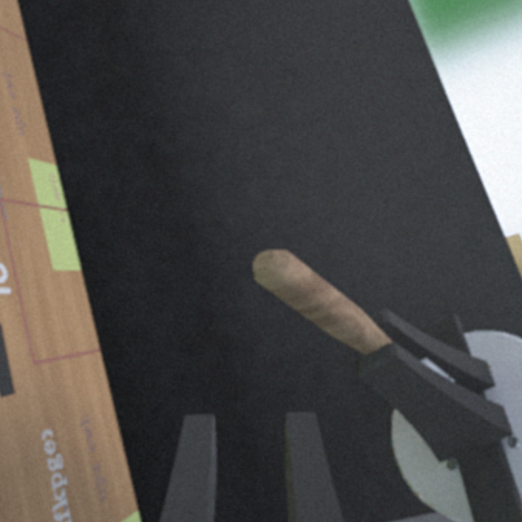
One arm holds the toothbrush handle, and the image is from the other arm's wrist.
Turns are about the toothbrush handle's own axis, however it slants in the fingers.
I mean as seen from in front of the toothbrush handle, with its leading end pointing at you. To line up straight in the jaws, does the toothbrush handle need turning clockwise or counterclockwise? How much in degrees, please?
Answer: Counterclockwise, 19.5 degrees
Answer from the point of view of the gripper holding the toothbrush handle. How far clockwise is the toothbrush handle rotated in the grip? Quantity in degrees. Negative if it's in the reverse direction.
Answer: -19.5
